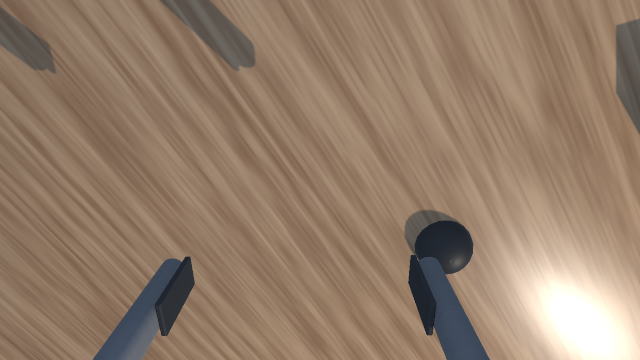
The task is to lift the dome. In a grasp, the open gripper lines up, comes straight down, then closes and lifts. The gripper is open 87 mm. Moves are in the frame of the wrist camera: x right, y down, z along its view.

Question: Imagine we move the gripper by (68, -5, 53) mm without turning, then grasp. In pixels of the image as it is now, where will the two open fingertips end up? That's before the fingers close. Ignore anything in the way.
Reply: (350, 237) and (509, 236)

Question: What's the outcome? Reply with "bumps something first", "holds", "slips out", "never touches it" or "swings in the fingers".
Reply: never touches it

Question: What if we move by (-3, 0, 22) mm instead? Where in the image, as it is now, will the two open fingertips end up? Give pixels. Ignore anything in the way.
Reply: (203, 258) and (390, 257)

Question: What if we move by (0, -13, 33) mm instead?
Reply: (216, 226) and (392, 225)

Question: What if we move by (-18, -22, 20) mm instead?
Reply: (169, 212) and (359, 210)
